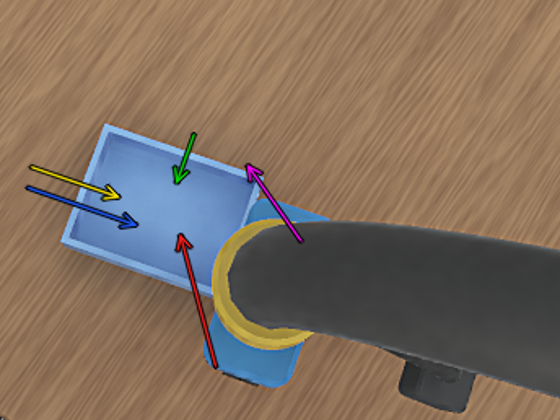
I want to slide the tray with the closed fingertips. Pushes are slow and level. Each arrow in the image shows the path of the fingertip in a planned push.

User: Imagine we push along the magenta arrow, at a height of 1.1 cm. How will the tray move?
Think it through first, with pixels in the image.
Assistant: The push goes from (300, 240) to (248, 166).
In the image, it goes mostly up.
The center of mass is at (164, 213).
The push's line passes right of the center of mass.
Pushing up, right of the center of mass, turns it counterclockwise.
Answer: It slides, and turns counterclockwise by about 20° (seen from above).
